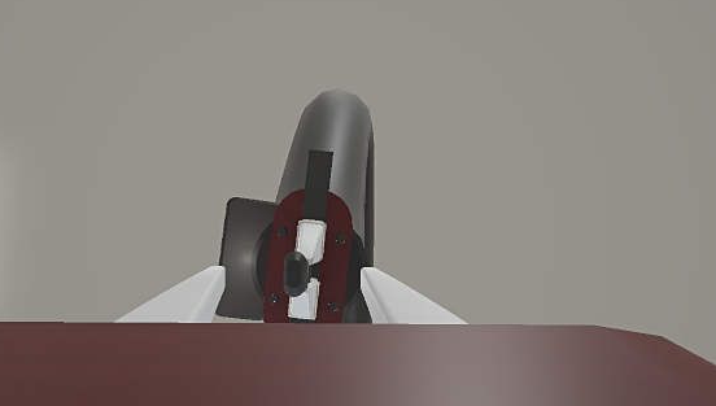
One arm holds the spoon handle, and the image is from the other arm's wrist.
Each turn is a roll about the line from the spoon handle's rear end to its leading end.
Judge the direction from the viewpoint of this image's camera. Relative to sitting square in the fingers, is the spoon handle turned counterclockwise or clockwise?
counterclockwise
